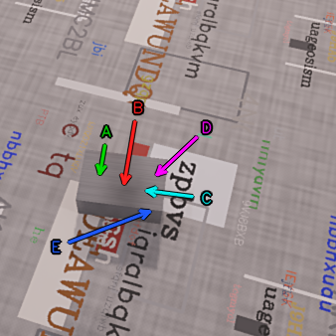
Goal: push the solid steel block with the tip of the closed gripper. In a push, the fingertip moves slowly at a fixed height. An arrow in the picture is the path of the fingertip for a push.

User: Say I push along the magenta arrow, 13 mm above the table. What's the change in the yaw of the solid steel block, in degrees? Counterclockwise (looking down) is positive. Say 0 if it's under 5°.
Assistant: -19
